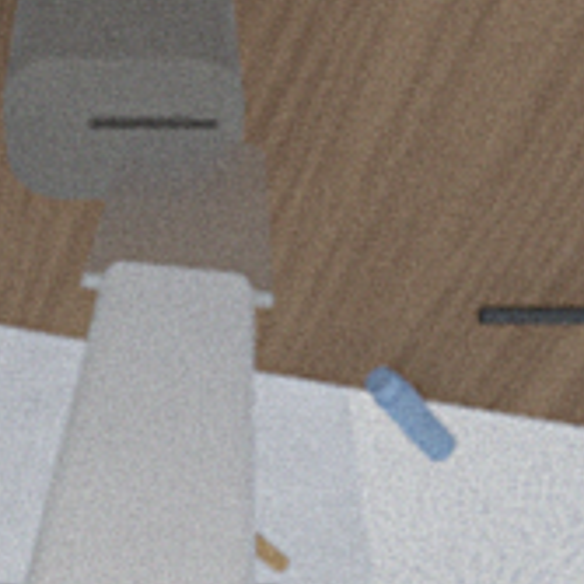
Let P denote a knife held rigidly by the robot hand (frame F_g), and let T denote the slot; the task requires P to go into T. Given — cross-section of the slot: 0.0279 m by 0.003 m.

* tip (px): [195, 136]
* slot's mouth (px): [154, 123]
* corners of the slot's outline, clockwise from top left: [89, 117], [219, 118], [218, 129], [89, 128]
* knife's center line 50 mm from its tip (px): [184, 228]
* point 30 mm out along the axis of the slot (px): [155, 217]
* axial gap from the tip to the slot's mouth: 16.4 mm
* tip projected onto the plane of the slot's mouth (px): [193, 88]
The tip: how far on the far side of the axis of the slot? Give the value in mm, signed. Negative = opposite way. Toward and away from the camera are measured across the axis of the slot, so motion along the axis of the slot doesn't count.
-9.0
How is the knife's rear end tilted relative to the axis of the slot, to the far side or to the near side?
near side
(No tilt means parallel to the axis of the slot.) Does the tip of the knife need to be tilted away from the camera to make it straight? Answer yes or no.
no
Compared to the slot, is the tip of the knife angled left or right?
Right.
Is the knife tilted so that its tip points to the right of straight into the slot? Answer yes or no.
yes
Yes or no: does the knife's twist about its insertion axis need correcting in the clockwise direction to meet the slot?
No
